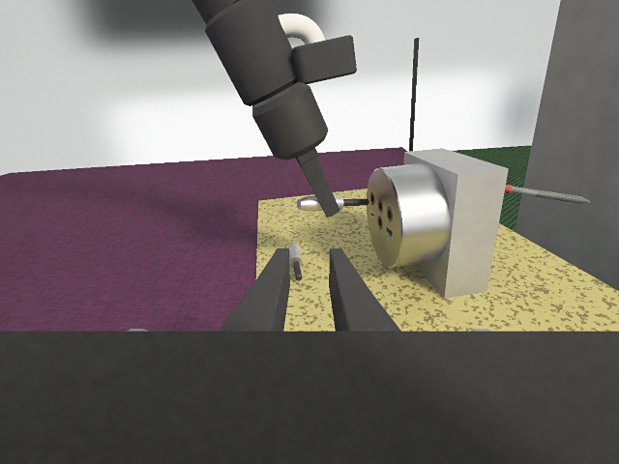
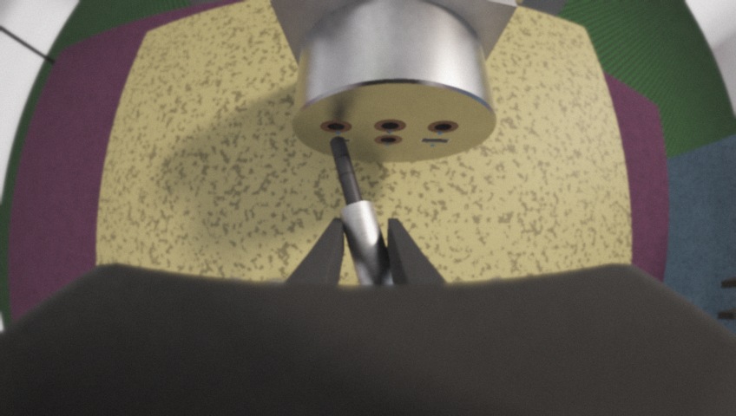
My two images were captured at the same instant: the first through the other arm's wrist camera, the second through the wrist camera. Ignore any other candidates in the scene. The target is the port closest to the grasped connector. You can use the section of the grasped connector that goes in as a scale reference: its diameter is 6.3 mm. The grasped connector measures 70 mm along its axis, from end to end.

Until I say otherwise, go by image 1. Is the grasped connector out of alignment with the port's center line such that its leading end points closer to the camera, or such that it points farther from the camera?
farther
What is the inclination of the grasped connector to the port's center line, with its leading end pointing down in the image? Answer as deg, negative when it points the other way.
4
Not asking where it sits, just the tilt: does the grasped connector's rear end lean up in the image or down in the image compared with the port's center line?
up
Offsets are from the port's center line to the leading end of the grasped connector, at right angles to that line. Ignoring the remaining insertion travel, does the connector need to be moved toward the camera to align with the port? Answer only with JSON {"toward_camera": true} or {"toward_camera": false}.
{"toward_camera": true}
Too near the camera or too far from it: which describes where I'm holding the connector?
Too far from it.
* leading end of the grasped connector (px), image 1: (367, 201)
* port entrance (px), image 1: (372, 198)
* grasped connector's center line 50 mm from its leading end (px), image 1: (320, 203)
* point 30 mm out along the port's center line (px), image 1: (340, 202)
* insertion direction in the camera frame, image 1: [0.99, -0.13, 0.11]
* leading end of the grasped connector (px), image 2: (336, 139)
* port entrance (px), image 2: (336, 126)
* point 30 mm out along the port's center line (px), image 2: (334, 201)
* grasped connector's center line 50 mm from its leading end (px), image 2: (371, 262)
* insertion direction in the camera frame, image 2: [0.00, -0.99, 0.13]
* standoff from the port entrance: 4.4 mm
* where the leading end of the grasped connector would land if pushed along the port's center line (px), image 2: (337, 129)
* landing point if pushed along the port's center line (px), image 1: (372, 201)
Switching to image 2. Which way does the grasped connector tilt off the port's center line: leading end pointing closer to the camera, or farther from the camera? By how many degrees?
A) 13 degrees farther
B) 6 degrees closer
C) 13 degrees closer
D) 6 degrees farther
A
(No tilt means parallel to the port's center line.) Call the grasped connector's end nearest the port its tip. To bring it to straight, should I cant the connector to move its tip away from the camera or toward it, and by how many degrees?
Tip toward the camera, 13°
